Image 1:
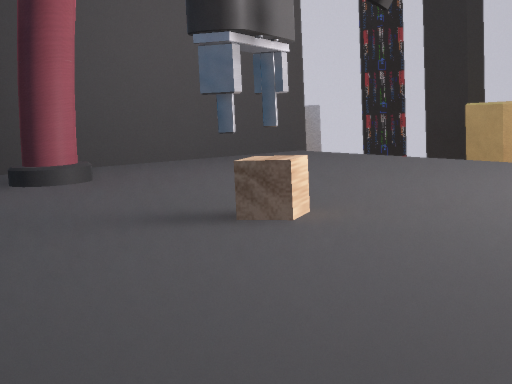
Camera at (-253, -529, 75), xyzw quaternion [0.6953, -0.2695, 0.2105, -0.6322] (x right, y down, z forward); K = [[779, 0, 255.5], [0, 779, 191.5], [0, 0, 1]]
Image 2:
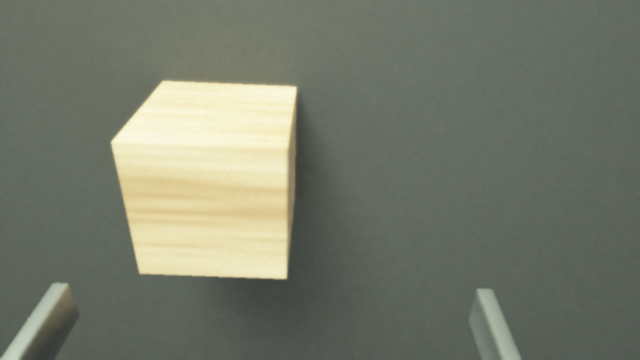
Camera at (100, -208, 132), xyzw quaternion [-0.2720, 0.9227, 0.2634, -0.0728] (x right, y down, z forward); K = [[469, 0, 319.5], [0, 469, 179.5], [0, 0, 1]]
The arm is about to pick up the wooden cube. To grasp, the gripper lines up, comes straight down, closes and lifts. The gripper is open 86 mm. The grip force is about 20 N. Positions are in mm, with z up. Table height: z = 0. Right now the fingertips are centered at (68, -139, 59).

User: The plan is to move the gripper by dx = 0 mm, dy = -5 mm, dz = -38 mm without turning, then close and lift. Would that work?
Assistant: Yes

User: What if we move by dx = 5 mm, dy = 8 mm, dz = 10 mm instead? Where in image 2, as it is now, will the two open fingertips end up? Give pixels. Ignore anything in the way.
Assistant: (16, 344) and (437, 350)

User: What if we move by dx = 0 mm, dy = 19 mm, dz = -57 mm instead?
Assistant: (134, 207) and (387, 210)

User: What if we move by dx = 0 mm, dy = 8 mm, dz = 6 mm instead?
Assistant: (51, 341) and (452, 346)

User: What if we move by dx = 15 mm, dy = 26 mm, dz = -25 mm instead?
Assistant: (34, 263) and (342, 267)
